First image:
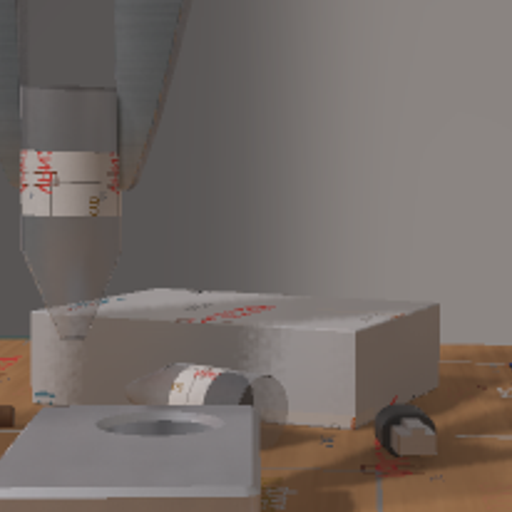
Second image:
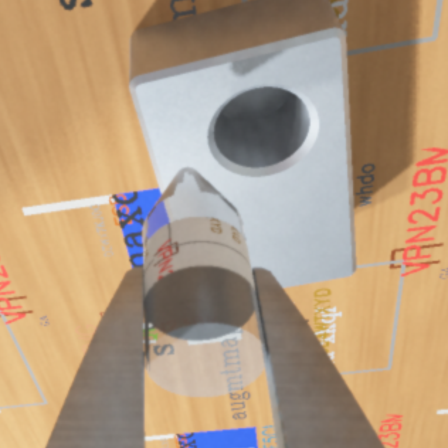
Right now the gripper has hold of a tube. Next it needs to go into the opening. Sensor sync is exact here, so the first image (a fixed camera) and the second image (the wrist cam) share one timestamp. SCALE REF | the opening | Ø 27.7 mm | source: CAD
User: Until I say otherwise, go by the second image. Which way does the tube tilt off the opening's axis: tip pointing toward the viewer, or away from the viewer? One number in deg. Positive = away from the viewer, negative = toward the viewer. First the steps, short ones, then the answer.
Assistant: If it were straight, the tube would be seen about 38° from end-on
It's seen about 37° from end-on
Its rear end leans 38 - 37 = 1° toward the viewer, so its tip points away from the viewer
Answer: 1
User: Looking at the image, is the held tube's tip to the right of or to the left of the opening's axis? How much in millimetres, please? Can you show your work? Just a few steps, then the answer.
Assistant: Tip at (187, 176), opening at (262, 133)
Gap along the axis ≈ 20.4 mm
Pushed straight in, it lands at (183, 132)
Its miss has a component of 78.1 px to the left
Scale that way ≈ 3.53 px/mm
Offset = 78.1 / 3.53 = 22.1 mm
Answer: 22.1 mm left
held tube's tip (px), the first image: (72, 338)
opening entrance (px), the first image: (160, 423)
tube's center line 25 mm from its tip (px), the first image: (72, 238)
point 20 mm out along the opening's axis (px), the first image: (159, 343)
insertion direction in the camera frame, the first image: [-0.01, 0.99, 0.12]
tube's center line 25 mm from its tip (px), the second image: (193, 239)
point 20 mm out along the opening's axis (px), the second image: (272, 175)
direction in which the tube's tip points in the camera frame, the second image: [0.01, -0.70, 0.71]
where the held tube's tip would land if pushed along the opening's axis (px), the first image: (73, 418)
